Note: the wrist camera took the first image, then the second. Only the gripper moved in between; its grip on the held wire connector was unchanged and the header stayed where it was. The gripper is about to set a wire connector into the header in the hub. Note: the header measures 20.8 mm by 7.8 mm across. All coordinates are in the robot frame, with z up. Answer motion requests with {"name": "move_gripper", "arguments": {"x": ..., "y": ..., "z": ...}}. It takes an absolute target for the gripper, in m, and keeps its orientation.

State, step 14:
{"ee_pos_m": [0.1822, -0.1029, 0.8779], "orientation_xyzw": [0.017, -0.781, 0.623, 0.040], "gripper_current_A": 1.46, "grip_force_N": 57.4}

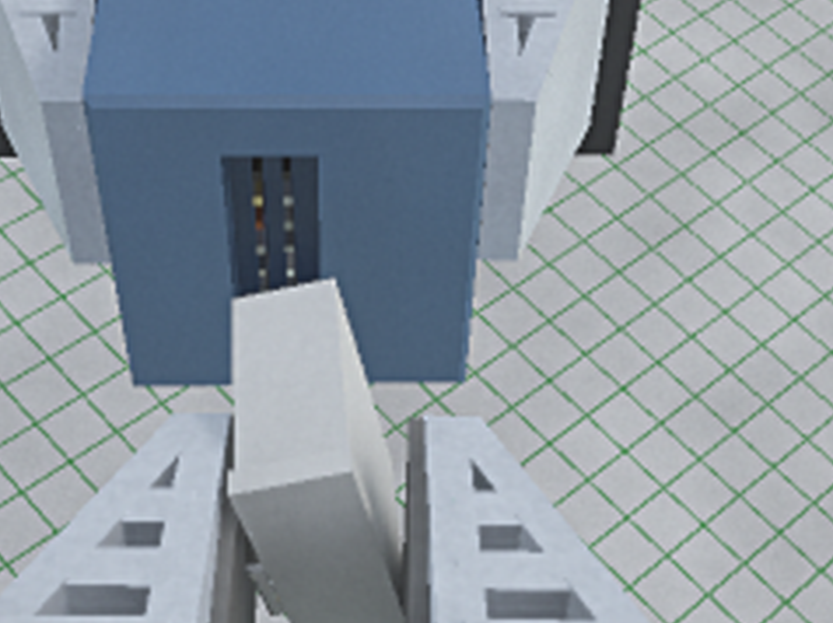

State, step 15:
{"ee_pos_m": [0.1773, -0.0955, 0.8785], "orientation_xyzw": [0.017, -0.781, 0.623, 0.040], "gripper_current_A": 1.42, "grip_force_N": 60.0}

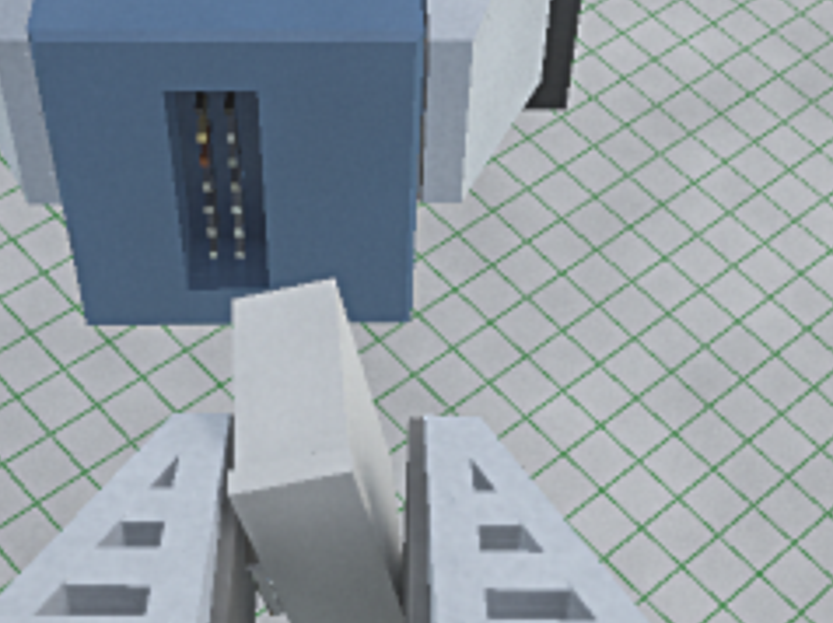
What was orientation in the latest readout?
[0.017, -0.781, 0.623, 0.040]

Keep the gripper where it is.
{"name": "move_gripper", "arguments": {"x": 0.1773, "y": -0.0955, "z": 0.8785}}
